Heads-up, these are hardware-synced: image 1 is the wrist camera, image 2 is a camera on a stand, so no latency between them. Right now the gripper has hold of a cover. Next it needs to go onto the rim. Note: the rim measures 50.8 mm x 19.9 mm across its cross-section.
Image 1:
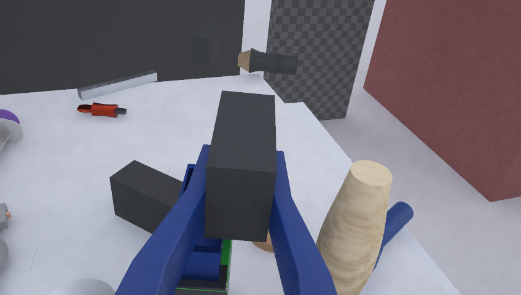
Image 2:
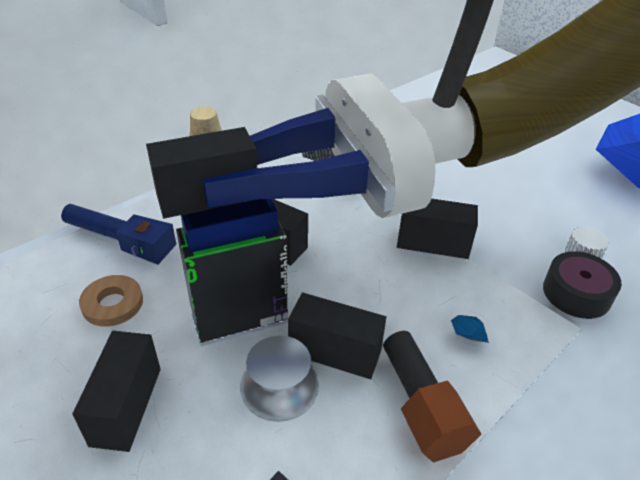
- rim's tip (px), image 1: (202, 203)
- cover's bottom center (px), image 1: (239, 192)
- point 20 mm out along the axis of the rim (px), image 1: (202, 164)
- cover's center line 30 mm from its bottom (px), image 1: (244, 134)
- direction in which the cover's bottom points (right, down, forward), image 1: [-0.10, 0.82, 0.57]
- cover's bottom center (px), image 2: (207, 196)
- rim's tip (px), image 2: (228, 209)
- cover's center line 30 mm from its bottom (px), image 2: (201, 152)
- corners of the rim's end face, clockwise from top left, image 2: (179, 208), (267, 190), (277, 211), (186, 231)
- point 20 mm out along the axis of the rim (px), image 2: (225, 180)
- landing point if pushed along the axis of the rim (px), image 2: (207, 197)
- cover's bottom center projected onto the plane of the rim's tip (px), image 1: (239, 192)
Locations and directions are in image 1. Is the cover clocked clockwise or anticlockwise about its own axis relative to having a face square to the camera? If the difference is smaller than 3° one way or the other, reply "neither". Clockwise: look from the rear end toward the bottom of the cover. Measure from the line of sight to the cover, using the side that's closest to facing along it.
neither
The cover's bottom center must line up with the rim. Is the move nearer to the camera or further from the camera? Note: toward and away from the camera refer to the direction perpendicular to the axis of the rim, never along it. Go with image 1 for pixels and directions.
nearer
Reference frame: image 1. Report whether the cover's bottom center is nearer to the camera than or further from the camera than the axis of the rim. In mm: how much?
further, 7.3 mm
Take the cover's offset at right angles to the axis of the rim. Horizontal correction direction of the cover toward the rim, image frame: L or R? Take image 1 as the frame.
L
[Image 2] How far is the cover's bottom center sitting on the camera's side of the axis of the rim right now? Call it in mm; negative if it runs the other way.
-13.5
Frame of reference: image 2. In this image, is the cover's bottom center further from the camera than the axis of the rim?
yes
